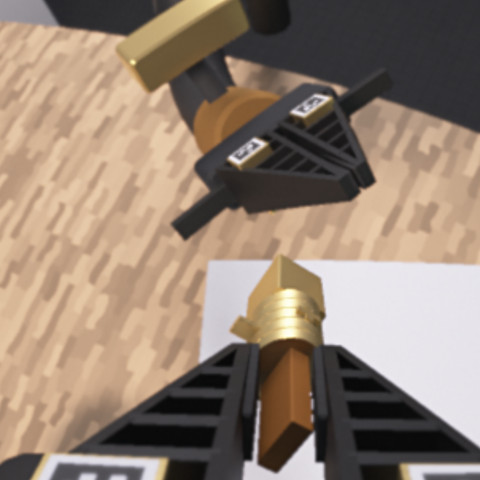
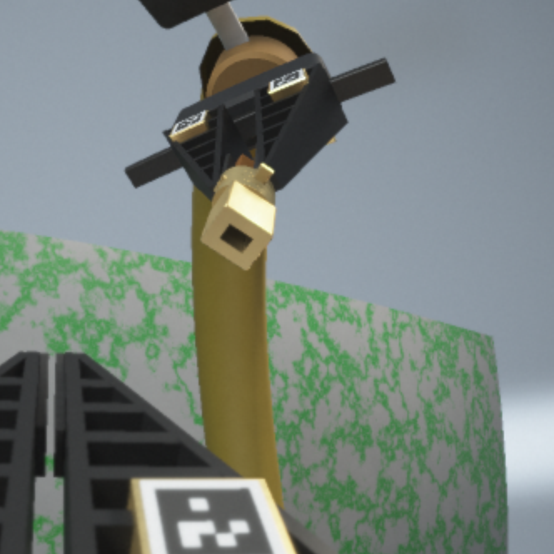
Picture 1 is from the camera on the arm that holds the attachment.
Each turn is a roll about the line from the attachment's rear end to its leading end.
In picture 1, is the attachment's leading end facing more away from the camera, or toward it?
away
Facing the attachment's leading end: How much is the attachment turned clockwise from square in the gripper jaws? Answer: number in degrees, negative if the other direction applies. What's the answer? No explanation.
-32
